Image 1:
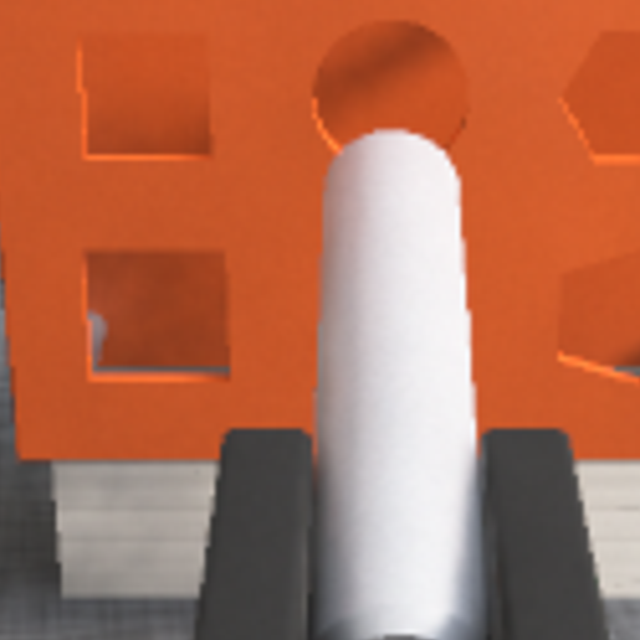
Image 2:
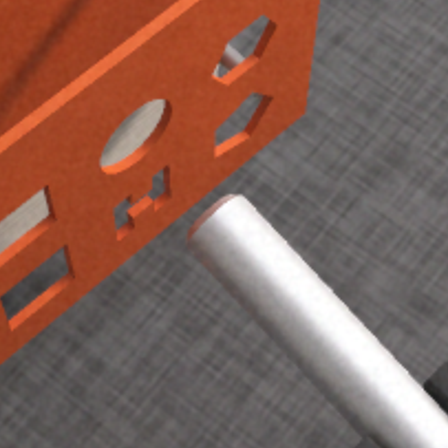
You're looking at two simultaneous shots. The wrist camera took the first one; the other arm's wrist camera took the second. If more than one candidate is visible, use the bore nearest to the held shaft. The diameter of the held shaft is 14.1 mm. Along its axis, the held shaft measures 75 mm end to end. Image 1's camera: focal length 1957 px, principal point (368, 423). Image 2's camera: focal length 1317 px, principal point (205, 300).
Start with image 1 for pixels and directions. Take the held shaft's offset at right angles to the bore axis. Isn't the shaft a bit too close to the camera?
No

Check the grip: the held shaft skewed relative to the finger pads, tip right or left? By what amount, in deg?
0°

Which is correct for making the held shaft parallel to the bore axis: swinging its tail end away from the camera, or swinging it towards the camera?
Towards

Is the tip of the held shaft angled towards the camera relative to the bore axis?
Yes
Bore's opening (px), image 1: (391, 97)
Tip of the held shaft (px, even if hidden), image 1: (390, 183)
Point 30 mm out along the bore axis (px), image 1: (394, 187)
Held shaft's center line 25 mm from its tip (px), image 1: (393, 315)
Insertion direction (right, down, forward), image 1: [0.00, -0.44, 0.90]
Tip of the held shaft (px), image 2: (208, 215)
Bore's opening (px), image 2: (136, 136)
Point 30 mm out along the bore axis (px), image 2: (247, 242)
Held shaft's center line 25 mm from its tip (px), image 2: (300, 314)
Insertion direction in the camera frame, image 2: [-0.68, -0.67, 0.29]
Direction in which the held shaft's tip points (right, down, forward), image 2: [-0.67, -0.73, 0.13]
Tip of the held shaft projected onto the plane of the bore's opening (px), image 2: (136, 145)
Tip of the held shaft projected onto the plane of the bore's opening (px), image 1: (389, 124)
